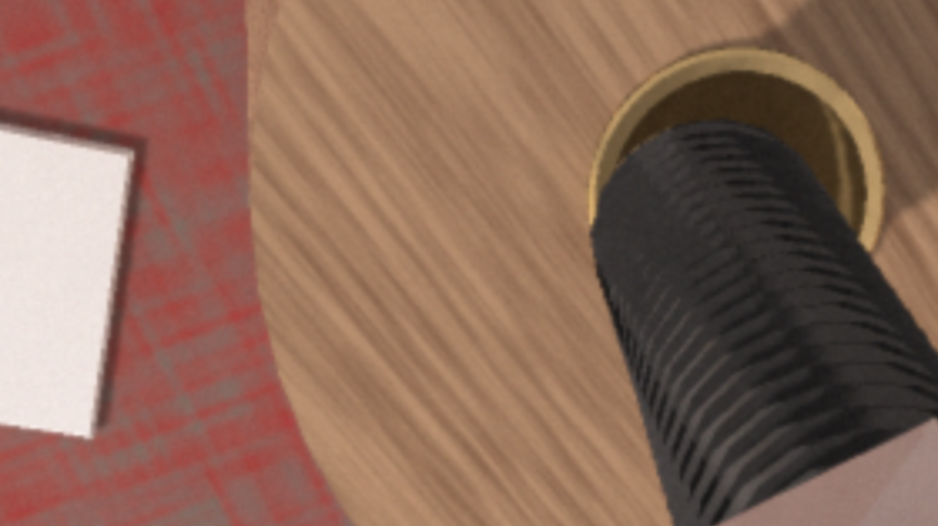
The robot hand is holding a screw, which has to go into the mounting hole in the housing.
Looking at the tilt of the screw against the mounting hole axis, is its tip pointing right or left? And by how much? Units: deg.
right, 2°

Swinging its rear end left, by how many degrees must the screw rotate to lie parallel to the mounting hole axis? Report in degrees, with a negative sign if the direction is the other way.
-2

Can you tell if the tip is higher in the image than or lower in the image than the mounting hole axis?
lower

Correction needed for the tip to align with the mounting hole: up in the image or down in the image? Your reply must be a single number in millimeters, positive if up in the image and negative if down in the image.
1.6

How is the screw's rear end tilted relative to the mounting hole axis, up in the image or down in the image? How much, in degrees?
up, 1°
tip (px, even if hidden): [710, 236]
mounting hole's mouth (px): [740, 201]
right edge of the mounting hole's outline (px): [867, 191]
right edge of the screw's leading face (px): [819, 228]
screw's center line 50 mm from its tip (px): [820, 461]
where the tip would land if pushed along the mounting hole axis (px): [702, 223]
